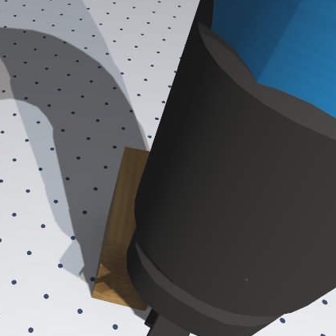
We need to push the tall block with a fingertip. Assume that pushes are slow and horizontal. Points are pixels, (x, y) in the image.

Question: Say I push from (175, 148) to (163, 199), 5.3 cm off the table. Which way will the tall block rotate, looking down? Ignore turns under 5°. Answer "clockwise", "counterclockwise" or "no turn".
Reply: clockwise
